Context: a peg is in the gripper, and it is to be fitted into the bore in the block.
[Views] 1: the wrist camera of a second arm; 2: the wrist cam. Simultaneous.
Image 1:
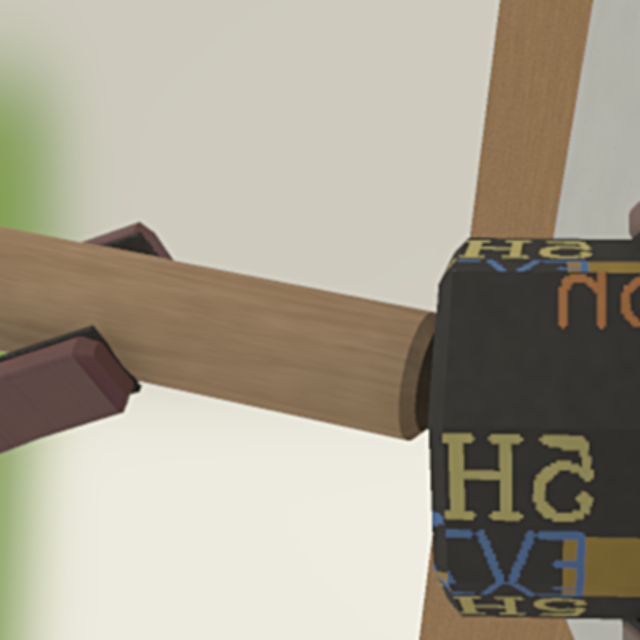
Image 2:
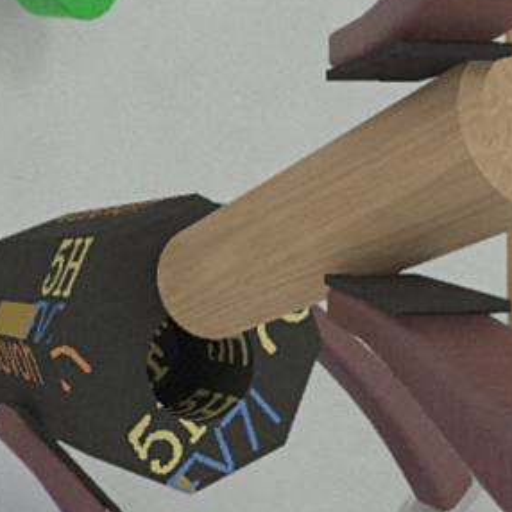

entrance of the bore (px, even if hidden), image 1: (448, 439)
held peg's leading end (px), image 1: (433, 379)
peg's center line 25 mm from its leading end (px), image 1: (294, 349)
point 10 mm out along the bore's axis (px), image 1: (383, 438)
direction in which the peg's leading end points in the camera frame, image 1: [0.96, 0.21, -0.17]
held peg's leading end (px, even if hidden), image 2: (205, 283)
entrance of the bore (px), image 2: (201, 362)
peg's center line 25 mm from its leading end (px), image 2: (271, 251)
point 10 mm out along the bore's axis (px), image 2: (224, 366)
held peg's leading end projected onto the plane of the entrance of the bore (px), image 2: (196, 283)
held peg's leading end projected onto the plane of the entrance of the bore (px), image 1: (457, 379)

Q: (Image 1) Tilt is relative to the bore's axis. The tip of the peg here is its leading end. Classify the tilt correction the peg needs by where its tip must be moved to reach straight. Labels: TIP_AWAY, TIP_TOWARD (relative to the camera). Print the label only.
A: TIP_AWAY

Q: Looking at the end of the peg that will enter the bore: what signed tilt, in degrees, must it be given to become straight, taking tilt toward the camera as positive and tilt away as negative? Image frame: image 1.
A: -8°

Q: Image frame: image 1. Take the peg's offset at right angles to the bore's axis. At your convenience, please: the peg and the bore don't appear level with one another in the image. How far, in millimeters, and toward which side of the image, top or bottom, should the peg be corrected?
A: Toward the bottom, 9.6 mm

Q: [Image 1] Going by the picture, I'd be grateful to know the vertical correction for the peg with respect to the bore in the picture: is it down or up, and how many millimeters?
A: Down, 9.6 mm

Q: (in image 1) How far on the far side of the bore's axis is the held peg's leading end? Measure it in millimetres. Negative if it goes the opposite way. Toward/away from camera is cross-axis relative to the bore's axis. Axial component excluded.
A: +12.0

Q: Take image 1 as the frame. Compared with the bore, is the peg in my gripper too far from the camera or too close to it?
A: It's too far from the camera.

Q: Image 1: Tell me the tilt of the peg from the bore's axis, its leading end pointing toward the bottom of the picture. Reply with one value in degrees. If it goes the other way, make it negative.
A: +11

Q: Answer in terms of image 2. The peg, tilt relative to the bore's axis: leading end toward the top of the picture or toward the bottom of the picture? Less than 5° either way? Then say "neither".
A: down

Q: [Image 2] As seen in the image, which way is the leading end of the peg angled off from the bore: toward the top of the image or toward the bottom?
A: bottom
